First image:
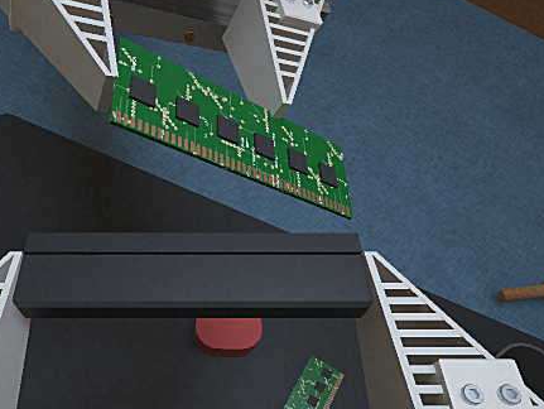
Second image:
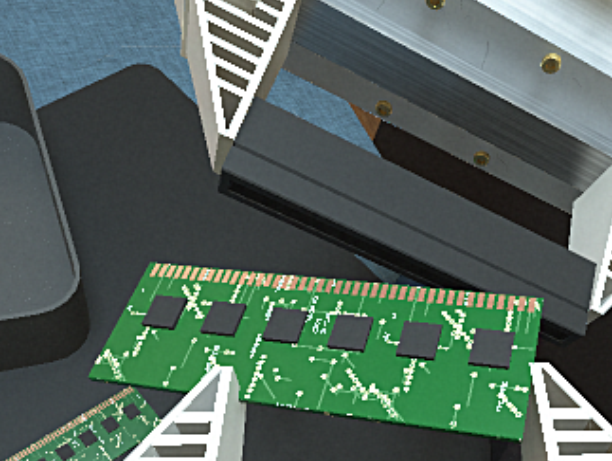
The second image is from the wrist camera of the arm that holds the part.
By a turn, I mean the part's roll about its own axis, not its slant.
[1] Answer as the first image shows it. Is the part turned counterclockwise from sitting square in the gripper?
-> No
